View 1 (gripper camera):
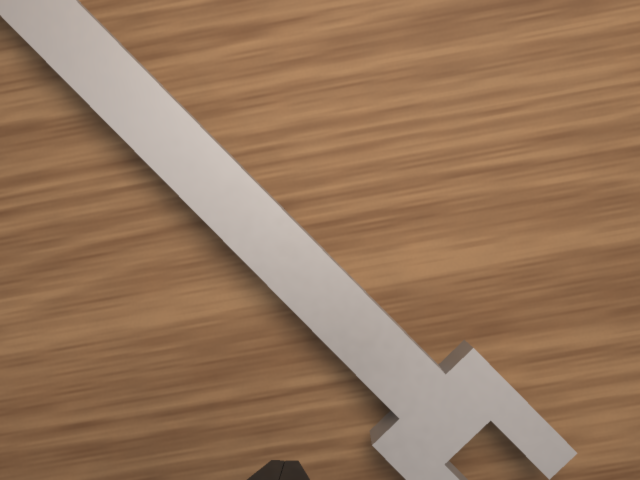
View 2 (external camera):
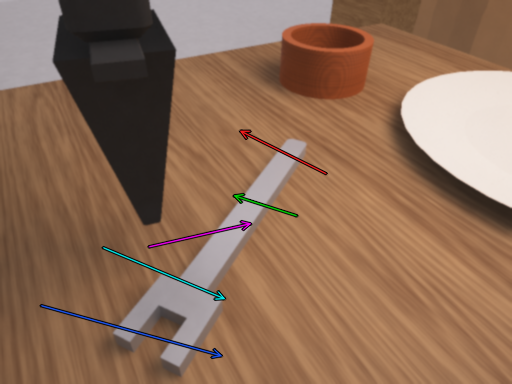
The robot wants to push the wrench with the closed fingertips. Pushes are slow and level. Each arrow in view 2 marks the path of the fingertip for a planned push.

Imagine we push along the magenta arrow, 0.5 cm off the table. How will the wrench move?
It slides along with almost no turn.
